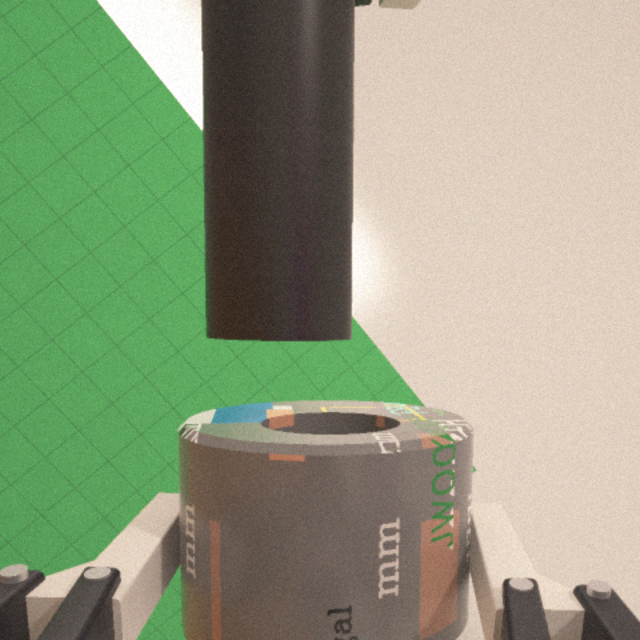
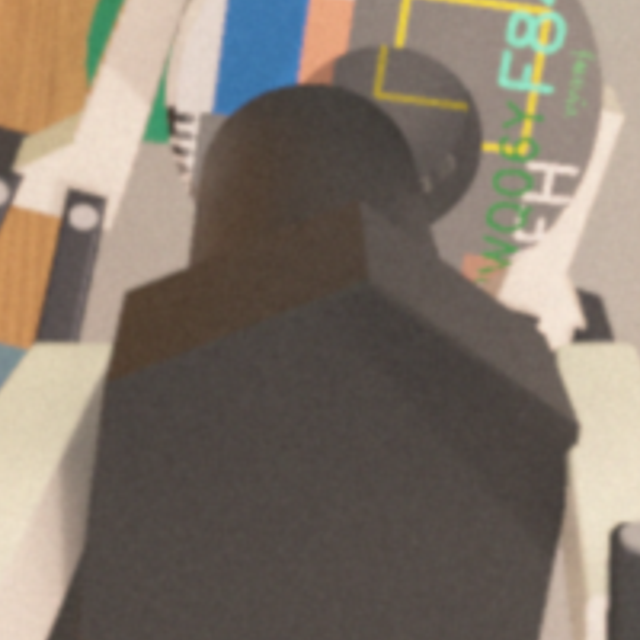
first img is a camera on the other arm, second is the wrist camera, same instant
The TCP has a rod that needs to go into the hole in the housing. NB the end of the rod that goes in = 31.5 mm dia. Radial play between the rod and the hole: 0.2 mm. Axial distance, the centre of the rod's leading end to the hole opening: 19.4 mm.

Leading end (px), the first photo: (280, 337)
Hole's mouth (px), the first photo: (331, 422)
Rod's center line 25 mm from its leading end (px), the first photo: (280, 222)
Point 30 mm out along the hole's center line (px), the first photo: (332, 290)
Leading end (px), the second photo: (309, 186)
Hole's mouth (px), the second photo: (382, 143)
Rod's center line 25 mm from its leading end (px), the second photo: (313, 246)
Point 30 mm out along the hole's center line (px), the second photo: (395, 205)
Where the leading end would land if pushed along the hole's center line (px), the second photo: (307, 147)
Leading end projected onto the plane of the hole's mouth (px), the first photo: (280, 424)

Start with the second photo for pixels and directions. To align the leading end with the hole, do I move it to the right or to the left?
Right

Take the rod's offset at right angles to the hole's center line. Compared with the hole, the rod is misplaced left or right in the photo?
Left
